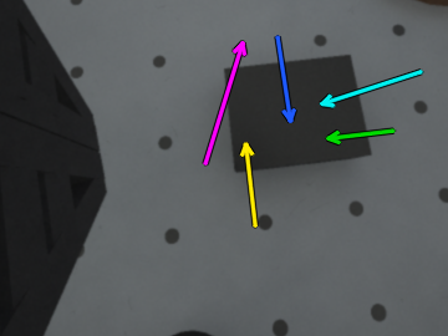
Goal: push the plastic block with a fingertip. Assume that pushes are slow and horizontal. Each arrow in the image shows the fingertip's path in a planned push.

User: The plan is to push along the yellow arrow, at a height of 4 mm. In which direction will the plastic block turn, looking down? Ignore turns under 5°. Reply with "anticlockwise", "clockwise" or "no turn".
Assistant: clockwise
